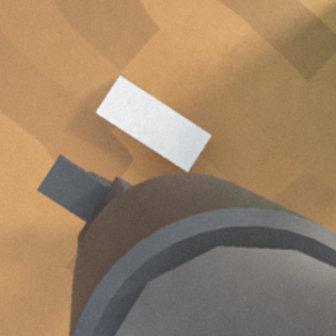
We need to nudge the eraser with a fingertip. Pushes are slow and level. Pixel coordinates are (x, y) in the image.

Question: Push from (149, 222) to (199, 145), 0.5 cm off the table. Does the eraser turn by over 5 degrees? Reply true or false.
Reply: true
